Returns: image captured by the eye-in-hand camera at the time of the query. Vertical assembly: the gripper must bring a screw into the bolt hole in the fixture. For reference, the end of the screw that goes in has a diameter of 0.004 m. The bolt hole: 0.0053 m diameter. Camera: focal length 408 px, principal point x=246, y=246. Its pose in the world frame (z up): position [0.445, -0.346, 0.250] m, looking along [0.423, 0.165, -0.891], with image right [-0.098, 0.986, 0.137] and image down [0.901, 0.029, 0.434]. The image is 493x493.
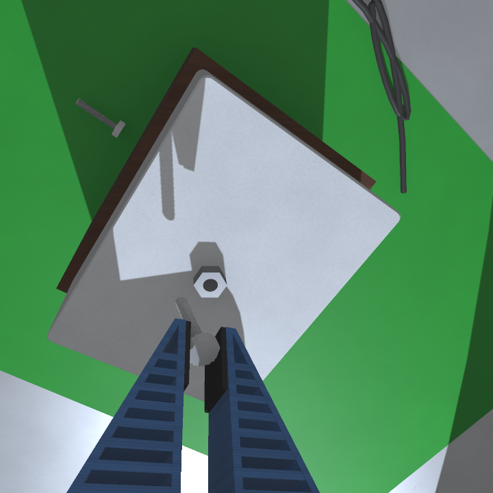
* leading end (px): x=180, y=301
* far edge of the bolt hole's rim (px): x=210, y=291
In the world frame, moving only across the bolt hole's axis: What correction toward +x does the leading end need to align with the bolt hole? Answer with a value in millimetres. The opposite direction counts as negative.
-1.4
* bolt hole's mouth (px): x=210, y=285
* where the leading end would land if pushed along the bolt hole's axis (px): x=180, y=288
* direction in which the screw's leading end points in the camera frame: [-0.38, -0.45, 0.81]
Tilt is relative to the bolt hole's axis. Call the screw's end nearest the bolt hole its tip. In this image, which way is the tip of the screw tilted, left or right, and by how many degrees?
Left, 14.6 degrees
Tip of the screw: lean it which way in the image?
Right
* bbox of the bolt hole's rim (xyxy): [203, 278, 217, 291]
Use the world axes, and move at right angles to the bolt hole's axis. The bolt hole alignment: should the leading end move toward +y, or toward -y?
+y
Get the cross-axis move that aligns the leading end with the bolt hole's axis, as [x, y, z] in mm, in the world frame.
[-1.4, 10.4, 0.0]
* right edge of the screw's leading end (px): x=186, y=299
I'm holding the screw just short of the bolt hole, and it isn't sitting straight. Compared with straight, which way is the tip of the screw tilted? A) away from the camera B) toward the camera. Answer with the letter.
B
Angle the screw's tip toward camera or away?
away
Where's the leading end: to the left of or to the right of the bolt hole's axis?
left
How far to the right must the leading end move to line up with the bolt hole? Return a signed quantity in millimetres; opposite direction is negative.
10.5
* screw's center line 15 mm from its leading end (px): x=193, y=328
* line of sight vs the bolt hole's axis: 31.3°
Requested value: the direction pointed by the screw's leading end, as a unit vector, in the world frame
[-0.03, -0.26, -0.97]
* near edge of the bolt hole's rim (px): x=210, y=278
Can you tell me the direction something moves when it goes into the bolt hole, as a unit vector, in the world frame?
[0.00, 0.00, -1.00]
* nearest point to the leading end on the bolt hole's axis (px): x=211, y=297
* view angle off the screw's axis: 37.6°
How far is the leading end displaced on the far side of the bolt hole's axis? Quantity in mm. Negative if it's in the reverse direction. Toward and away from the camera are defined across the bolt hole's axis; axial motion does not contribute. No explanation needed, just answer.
0.5
